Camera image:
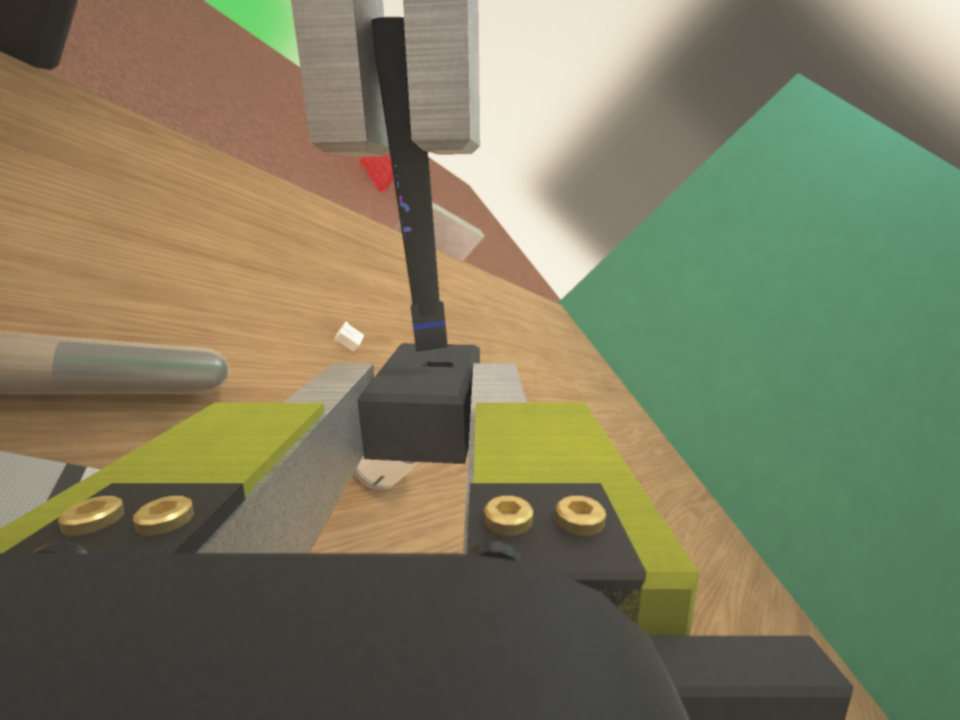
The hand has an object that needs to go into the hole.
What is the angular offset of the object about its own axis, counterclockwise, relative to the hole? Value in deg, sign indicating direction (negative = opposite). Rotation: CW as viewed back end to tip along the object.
21

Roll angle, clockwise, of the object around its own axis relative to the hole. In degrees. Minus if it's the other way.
-21

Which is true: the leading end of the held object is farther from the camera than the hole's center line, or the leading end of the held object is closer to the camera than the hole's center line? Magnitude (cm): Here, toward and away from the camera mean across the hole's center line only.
0.55 cm closer

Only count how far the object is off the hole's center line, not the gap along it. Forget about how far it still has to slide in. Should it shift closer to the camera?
No

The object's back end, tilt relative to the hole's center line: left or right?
left

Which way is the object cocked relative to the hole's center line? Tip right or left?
right

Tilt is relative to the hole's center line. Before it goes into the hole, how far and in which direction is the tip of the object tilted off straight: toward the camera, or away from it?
2° toward the camera

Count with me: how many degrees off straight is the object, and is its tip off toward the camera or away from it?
2 degrees, toward the camera.
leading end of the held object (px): (431, 348)
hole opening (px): (438, 364)
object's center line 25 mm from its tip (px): (420, 252)
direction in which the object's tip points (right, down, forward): [0.07, 0.93, 0.35]
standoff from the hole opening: 0.71 cm
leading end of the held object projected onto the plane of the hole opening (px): (432, 372)
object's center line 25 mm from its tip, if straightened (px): (425, 252)
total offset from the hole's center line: 0.58 cm
